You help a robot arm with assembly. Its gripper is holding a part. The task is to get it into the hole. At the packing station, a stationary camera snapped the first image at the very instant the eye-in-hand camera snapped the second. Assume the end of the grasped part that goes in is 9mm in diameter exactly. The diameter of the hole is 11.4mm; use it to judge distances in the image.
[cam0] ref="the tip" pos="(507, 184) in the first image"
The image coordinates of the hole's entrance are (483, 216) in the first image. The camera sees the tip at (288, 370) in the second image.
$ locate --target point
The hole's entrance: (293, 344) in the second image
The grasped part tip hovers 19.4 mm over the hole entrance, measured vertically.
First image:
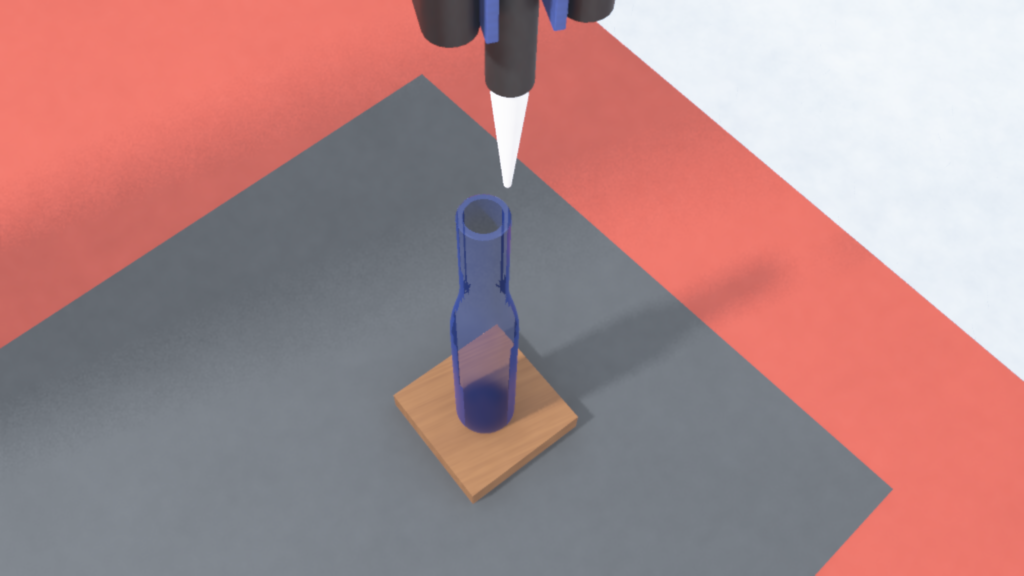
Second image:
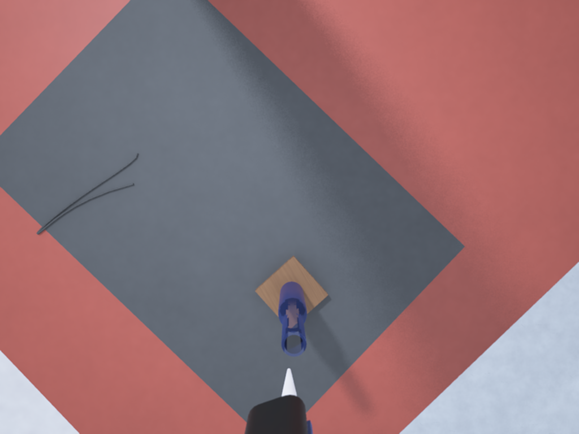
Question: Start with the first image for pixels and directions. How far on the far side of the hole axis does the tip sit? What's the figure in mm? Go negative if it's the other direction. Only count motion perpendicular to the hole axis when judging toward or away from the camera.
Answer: -3.4
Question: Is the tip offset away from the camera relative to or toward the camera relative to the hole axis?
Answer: Toward
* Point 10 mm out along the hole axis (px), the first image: (483, 194)
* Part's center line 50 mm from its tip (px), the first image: (510, 39)
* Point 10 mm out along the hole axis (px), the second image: (294, 351)
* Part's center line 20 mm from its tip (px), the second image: (289, 389)
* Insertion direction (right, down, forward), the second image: [0.00, 0.00, 1.00]
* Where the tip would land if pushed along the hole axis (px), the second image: (288, 355)
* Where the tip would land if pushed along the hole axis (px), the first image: (506, 227)
